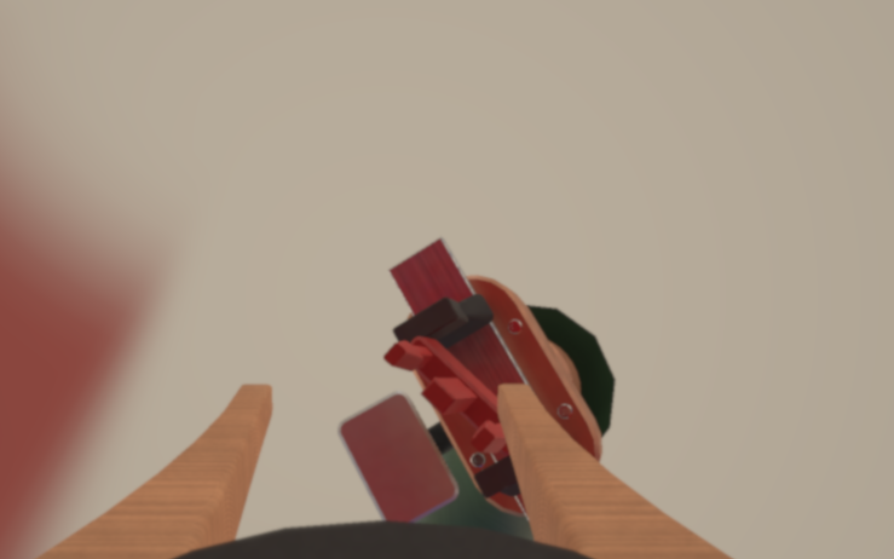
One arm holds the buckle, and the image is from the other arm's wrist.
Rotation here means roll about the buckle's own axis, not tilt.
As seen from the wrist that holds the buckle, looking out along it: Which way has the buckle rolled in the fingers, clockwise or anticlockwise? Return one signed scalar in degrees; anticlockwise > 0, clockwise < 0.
-17.2
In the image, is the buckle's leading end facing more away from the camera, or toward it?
Toward
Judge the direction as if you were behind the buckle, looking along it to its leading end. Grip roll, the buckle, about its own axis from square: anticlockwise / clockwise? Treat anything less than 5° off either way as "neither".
Clockwise
